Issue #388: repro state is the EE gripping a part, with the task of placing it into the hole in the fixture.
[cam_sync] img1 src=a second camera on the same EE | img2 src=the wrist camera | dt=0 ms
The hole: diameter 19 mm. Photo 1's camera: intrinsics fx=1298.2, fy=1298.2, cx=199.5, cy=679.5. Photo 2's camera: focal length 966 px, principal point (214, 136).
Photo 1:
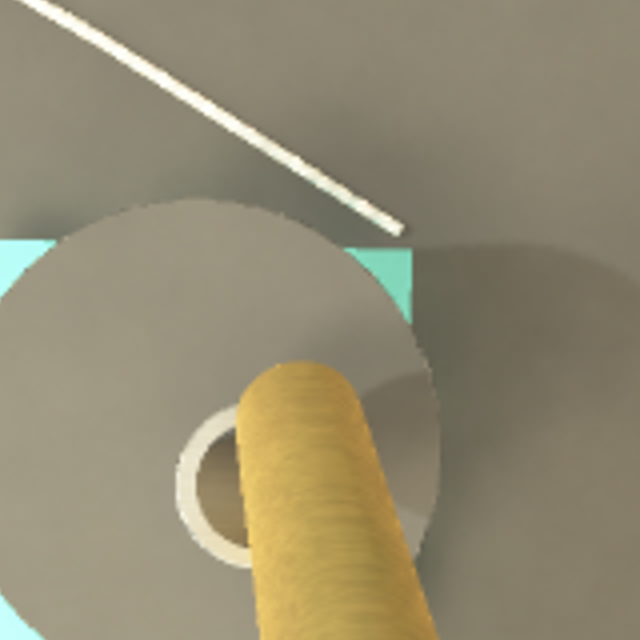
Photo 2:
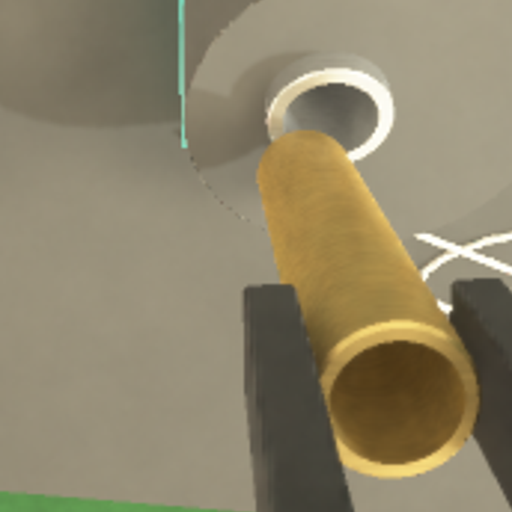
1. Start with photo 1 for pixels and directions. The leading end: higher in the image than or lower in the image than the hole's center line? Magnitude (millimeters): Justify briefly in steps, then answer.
Leading end at (298, 422), hole at (258, 485)
Gap along the axis ≈ 5.8 mm
Pushed straight in, it lands at (294, 425)
Its miss has a component of 60.1 px up in the image
Scale that way ≈ 6.74 px/mm
Offset = 60.1 / 6.74 = 8.9 mm
Answer: 8.9 mm higher
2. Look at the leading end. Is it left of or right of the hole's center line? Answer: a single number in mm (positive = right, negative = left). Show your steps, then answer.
Leading end at (298, 422), hole at (258, 485)
Gap along the axis ≈ 5.8 mm
Pushed straight in, it lands at (294, 425)
Its miss has a component of 35.5 px right
Scale that way ≈ 6.64 px/mm
Offset = 35.5 / 6.64 = 5.3 mm
Answer: 5.3
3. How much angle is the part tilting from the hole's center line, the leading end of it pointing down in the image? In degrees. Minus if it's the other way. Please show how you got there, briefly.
Leading end at (298, 422)
50 mm back along its center line: (337, 597)
If it were straight, that would be at (345, 383)
The difference has a component of 212.2 px down in the image
At about 9.14 px/mm, that's 212.2 / 9.14 = 23.2 mm
Its rear end leans asin(23.2 / 50) = 28° that way, so its leading end points up in the image
Answer: -28
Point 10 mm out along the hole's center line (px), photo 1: (263, 483)
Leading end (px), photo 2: (304, 175)
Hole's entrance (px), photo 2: (330, 121)
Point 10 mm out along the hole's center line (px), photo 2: (337, 155)
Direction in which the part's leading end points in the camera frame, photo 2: [-0.02, -0.23, 0.97]
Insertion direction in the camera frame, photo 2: [-0.03, -0.66, 0.75]
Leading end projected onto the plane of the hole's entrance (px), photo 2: (301, 155)
